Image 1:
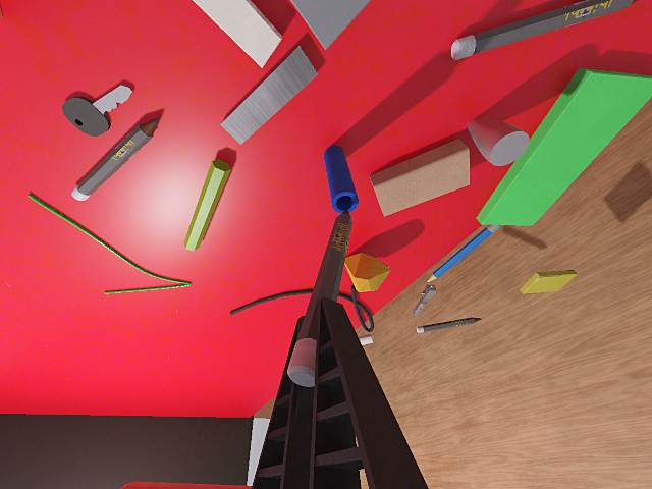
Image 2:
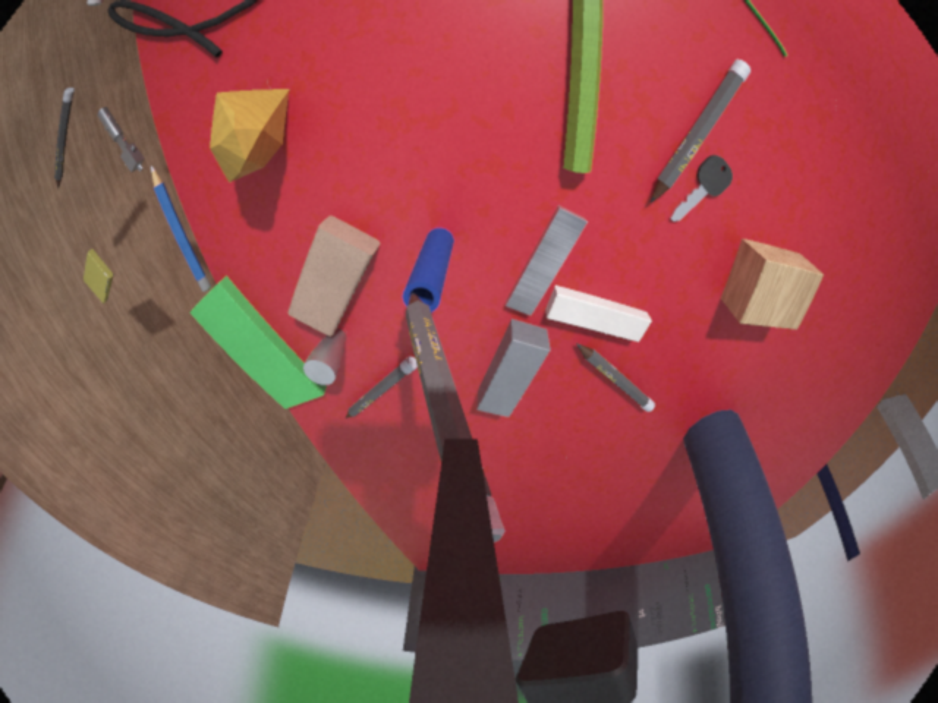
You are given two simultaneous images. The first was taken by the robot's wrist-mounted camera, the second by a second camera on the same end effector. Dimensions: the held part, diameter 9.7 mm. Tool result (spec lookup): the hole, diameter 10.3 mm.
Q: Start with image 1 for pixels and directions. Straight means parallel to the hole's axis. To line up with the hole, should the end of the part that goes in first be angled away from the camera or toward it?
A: toward
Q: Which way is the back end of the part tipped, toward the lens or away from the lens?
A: Toward the lens
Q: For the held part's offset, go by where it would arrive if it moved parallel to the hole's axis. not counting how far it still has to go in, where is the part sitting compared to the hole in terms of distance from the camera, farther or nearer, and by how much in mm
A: farther, 4 mm
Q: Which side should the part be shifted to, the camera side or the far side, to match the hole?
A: The camera side, 4 mm.
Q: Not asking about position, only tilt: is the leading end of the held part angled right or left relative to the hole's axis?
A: right
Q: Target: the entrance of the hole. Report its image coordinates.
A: (345, 203)
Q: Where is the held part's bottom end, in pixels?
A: (347, 209)
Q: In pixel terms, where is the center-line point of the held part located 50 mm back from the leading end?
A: (333, 262)
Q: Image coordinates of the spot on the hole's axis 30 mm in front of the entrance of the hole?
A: (353, 239)
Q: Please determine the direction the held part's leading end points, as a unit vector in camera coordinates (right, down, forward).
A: [0.21, -0.56, 0.80]
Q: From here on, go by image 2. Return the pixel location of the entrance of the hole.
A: (421, 298)
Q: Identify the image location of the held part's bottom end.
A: (412, 293)
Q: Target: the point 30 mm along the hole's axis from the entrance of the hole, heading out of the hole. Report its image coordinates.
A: (406, 345)
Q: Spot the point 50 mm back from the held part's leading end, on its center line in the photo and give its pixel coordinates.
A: (436, 379)
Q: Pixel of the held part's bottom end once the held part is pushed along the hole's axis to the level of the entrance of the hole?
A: (412, 292)
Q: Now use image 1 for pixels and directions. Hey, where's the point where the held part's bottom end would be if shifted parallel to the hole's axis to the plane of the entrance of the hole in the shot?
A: (346, 208)
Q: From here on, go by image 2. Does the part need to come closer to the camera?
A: No.
